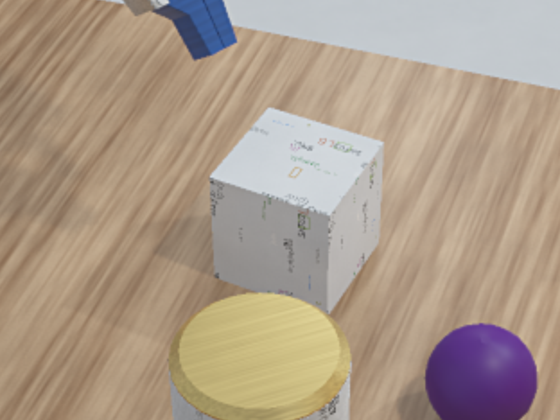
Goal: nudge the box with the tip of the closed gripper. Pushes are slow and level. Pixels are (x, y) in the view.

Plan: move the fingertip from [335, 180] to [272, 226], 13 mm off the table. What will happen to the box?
It slides, and turns counterclockwise by about 50° (seen from above).
